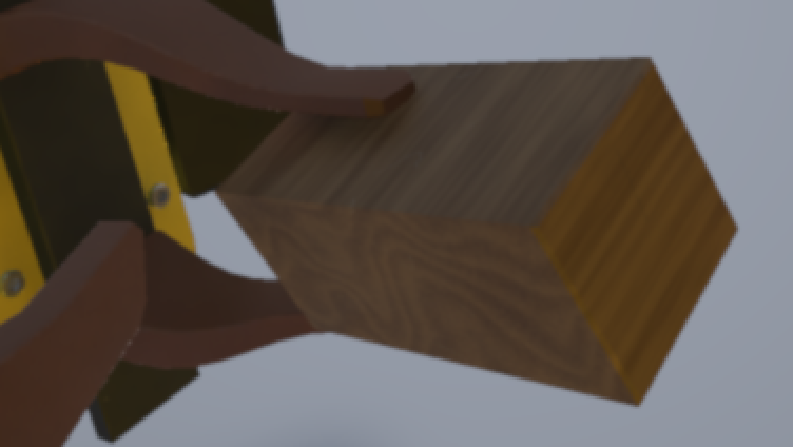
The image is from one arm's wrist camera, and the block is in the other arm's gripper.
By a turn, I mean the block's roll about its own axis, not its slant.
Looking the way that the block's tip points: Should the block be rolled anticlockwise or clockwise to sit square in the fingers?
anticlockwise
